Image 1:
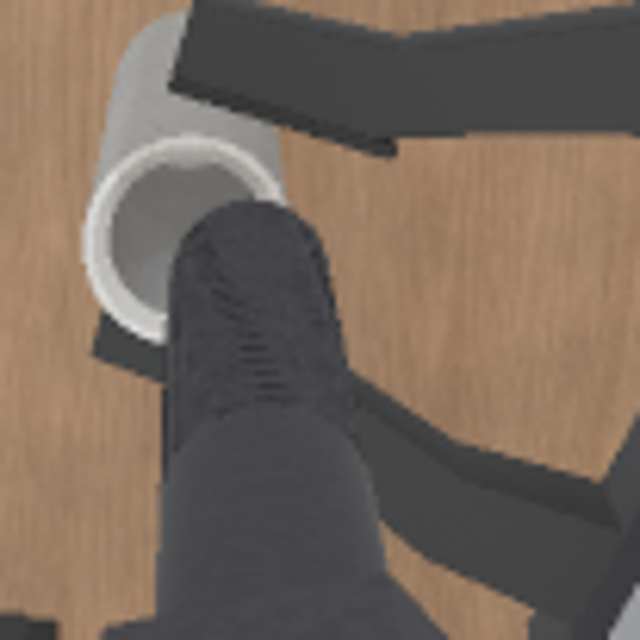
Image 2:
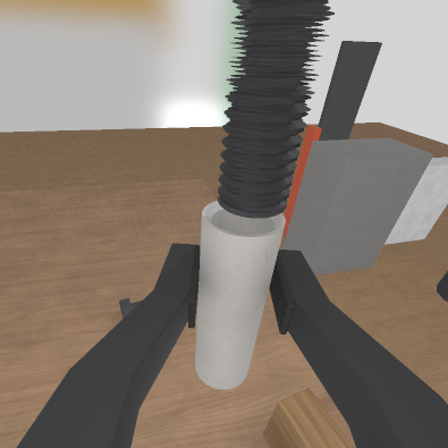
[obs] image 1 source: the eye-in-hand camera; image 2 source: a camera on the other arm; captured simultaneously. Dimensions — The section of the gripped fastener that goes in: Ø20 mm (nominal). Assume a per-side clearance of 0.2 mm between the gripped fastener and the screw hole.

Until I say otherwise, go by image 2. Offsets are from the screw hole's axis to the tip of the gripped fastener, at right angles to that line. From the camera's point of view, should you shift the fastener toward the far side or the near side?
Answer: The far side
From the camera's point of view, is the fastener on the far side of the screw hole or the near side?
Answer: The near side
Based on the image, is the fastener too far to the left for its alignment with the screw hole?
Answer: No
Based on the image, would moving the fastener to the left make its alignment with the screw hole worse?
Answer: No
